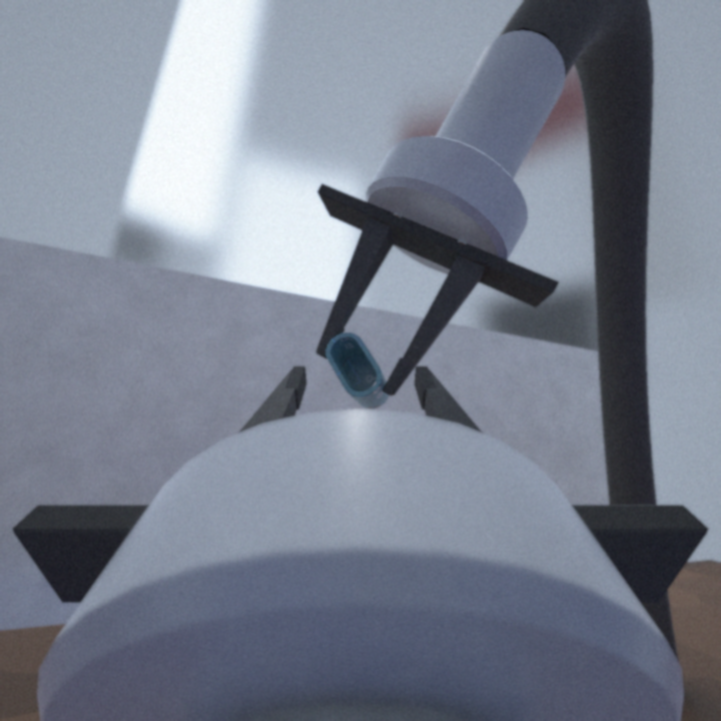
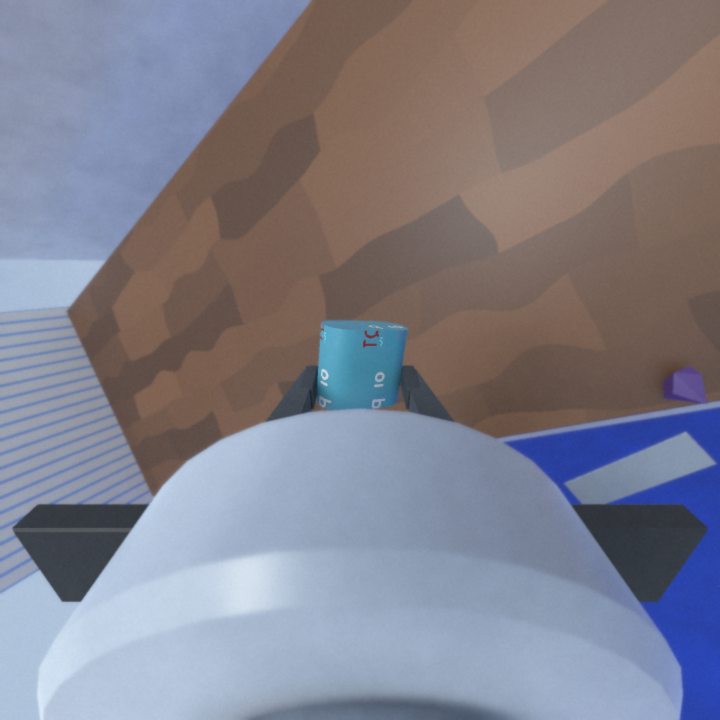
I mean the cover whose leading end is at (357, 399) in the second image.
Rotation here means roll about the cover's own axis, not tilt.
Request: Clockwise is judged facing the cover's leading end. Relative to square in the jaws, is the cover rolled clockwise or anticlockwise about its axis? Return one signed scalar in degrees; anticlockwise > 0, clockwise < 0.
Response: -28
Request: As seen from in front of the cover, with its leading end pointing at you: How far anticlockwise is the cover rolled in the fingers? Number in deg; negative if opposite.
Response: -28
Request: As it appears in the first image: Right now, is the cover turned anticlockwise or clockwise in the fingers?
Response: Clockwise
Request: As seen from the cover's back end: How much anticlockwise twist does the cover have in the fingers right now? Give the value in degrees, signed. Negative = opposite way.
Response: +28
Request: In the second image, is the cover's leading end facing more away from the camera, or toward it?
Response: Away
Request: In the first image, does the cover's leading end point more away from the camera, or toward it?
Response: Toward
